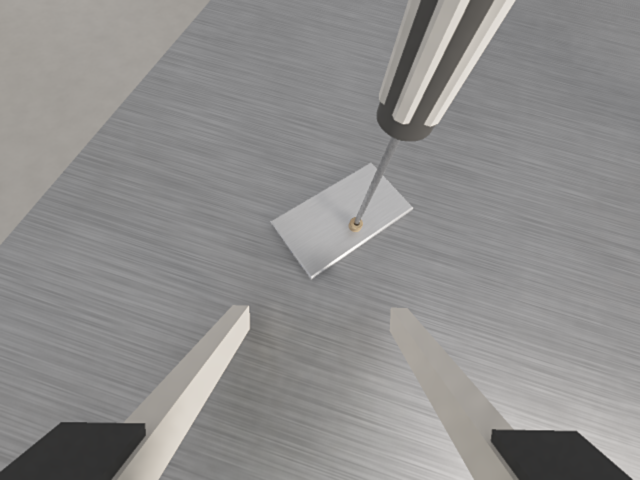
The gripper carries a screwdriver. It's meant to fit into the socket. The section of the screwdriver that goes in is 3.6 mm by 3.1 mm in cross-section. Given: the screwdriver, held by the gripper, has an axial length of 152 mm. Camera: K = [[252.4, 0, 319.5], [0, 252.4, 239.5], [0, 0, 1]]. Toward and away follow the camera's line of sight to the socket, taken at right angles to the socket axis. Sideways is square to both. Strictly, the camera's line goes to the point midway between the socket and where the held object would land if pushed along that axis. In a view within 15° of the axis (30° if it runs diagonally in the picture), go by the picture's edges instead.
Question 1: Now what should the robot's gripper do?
Turn the screwdriver 14° clockwise, as seen from its top. Then slide it straight in.
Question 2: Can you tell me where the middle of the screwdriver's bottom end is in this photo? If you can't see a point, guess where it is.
(356, 221)
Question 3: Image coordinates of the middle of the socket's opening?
(356, 222)
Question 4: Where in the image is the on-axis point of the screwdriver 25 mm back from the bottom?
(366, 201)
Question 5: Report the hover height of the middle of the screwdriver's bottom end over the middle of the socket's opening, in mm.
2 mm
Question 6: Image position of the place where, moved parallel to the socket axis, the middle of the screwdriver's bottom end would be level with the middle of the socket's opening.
(356, 223)
